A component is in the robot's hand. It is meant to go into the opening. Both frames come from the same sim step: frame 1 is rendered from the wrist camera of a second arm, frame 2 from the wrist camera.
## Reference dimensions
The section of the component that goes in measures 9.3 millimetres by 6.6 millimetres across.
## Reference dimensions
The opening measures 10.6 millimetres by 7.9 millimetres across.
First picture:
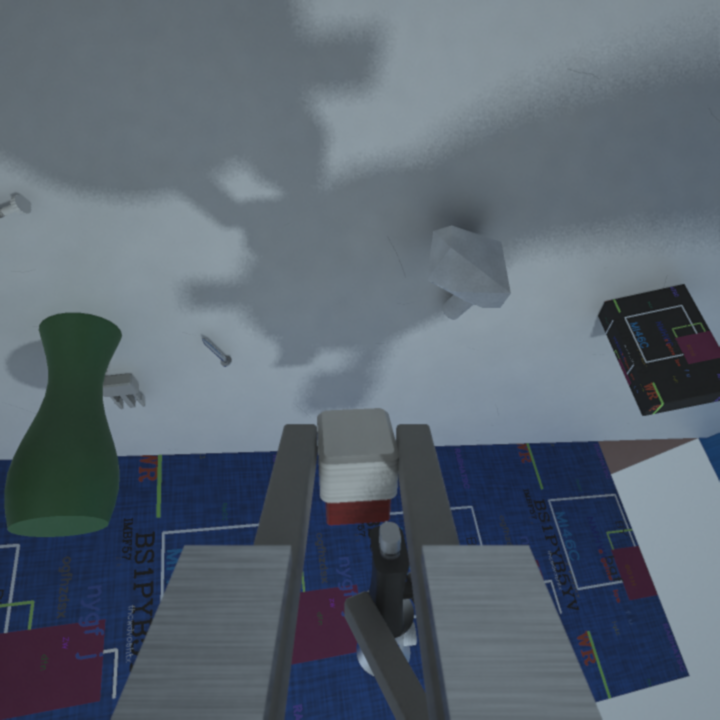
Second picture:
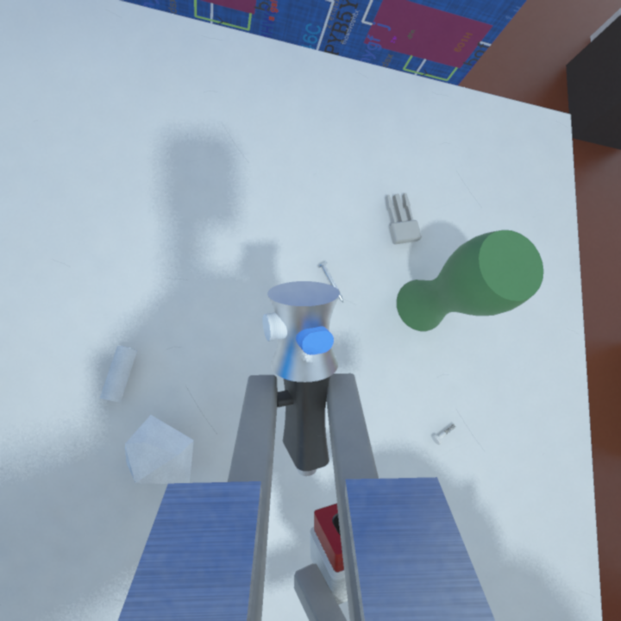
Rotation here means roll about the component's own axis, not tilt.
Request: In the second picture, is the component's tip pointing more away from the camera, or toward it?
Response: away

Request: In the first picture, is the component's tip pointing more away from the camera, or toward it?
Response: toward

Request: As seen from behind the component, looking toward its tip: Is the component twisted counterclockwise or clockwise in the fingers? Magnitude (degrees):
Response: 20° counterclockwise
